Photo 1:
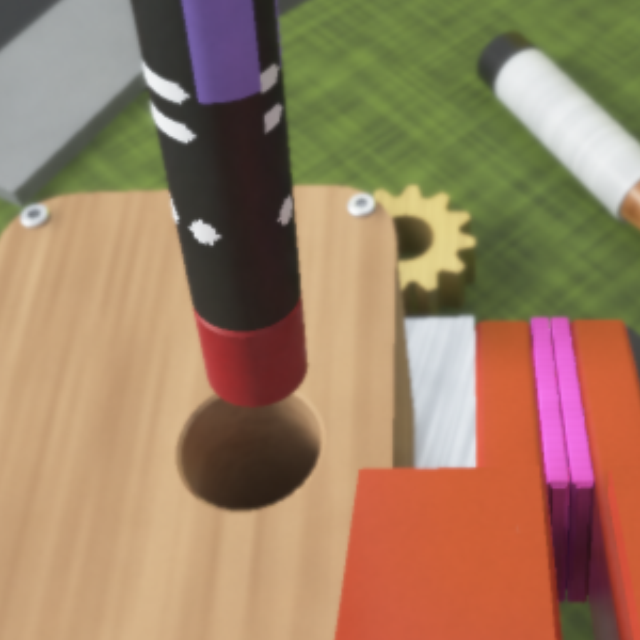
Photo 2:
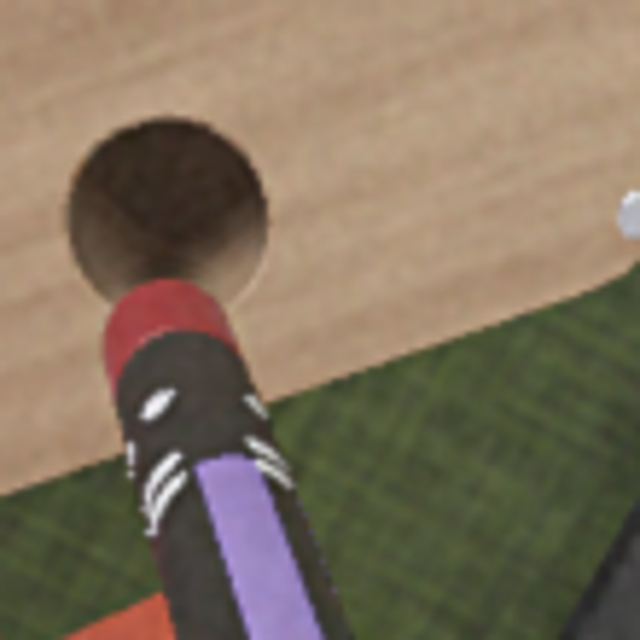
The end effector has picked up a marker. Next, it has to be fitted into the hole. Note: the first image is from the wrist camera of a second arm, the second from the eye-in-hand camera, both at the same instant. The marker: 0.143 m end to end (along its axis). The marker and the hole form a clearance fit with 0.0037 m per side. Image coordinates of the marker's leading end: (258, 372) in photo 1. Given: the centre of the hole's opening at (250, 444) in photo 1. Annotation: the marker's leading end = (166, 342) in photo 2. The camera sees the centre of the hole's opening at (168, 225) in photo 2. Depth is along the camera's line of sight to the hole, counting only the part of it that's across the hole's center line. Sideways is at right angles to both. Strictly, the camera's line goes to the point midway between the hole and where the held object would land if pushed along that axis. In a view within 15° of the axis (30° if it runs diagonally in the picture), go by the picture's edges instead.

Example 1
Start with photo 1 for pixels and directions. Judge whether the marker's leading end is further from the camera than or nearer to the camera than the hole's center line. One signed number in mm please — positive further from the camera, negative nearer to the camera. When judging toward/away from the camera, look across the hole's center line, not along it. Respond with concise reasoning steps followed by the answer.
Photo 1: leading end at (258, 372), hole at (250, 444)
Photo 2: leading end at (166, 342), hole at (168, 225)
Let g be the gap along the axis, d the offset away from photo 1's camera, and s the offset to the right in photo 1
s ≈ 4.0 mm
In photo 1 it looks 7.7 mm out along the axis: 0.51 g + 0.86 d - 0.02 s = 7.7
In photo 2 it looks 10.0 mm out along the axis: 0.25 g - 0.71 d + 0.66 s = 10.0
Solving: g = 20.5 mm, d = -3.1 mm
So: -3.1
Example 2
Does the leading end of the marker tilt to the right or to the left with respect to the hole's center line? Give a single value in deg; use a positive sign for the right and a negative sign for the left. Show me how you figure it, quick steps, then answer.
Leading end at (258, 372)
30 mm back along its center line: (231, 182)
If it were straight, that would be at (202, 205)
The difference has a component of 35.7 px to the right
At about 10.46 px/mm, that's 35.7 / 10.46 = 3.4 mm
Its rear end leans asin(3.4 / 30) = 7° that way, so its leading end points to the left
So: -7
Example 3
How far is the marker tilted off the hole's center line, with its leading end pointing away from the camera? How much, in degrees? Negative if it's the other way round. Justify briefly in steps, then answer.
If it were straight, the marker would be seen about 34° from end-on
It's seen about 39° from end-on
Its rear end leans 39 - 34 = 5° further from the camera, so its leading end points nearer to the camera
So: -5
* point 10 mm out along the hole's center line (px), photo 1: (236, 407)
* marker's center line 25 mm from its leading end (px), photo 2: (199, 442)
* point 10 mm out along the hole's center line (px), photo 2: (165, 252)
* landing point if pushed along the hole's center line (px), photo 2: (170, 279)
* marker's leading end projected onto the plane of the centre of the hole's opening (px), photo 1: (285, 453)
